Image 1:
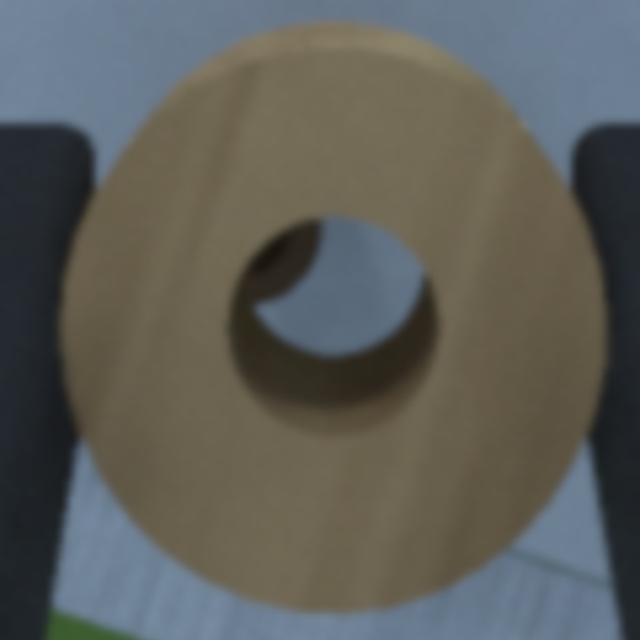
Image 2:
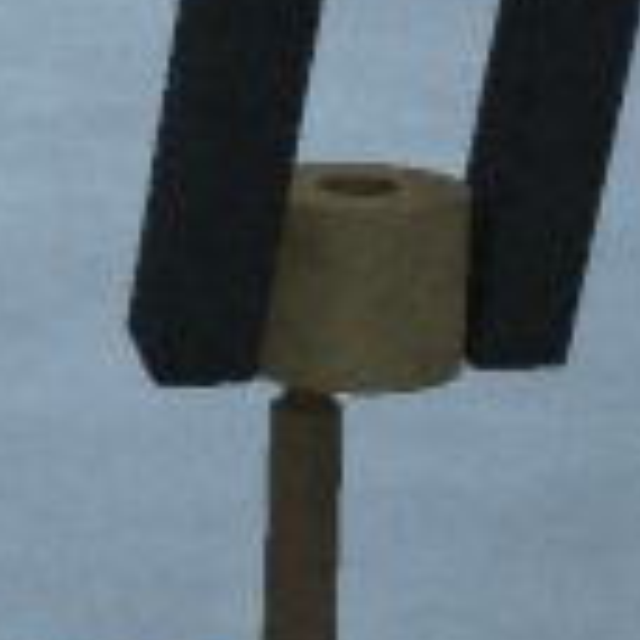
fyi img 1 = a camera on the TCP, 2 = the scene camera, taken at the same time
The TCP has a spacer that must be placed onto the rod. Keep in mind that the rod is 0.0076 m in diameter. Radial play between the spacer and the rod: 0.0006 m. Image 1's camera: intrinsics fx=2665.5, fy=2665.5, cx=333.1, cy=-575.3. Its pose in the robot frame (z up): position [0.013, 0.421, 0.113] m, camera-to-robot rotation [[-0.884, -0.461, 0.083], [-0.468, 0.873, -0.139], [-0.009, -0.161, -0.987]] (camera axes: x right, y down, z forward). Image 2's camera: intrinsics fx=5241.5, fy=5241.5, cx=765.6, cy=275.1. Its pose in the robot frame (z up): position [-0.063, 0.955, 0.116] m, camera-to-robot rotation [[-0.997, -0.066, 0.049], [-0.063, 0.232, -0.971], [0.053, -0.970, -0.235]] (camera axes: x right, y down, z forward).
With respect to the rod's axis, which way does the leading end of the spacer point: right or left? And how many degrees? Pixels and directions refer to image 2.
0 deg
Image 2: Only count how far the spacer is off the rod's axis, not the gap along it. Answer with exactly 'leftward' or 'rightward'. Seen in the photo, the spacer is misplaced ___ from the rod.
rightward
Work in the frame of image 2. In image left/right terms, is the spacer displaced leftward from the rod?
No
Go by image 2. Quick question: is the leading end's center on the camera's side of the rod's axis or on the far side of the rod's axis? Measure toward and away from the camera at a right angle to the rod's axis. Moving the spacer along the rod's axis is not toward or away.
Far side
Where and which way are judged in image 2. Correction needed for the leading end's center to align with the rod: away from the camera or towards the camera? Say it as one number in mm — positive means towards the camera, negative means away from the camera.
0.6
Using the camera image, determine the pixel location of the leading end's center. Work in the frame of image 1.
(333, 259)
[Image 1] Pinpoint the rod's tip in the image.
(245, 232)
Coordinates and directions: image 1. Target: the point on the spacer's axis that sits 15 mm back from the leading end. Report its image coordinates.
(333, 310)
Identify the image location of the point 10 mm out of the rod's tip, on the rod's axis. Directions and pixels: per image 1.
(236, 262)
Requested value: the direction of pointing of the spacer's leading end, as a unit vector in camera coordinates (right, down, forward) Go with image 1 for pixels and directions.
[0.00, 0.16, 0.99]
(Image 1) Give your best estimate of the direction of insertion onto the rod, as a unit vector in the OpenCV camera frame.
[0.01, 0.16, 0.99]
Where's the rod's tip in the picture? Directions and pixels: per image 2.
(307, 389)
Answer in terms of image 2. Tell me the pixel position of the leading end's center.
(351, 366)
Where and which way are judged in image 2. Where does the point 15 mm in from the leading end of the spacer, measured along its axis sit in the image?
(357, 223)
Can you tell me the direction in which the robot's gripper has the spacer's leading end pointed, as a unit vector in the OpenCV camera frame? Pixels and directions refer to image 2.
[-0.06, 0.97, 0.23]
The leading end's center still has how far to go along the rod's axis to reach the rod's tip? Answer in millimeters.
2.5 mm
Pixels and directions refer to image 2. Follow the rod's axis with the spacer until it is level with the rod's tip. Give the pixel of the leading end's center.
(350, 389)
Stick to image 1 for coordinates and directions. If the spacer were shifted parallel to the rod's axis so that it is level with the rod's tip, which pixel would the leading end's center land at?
(334, 252)
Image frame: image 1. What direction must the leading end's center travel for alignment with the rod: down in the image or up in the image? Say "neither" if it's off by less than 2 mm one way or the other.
neither
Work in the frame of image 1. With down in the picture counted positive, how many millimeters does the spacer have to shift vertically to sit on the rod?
-0.9 mm
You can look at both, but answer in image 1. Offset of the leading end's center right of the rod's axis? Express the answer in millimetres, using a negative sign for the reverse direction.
4.4
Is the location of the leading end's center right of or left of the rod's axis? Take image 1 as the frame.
Right
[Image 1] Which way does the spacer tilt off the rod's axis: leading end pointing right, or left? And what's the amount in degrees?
Left, 1 deg
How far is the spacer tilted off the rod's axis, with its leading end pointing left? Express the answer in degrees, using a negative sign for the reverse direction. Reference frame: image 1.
1
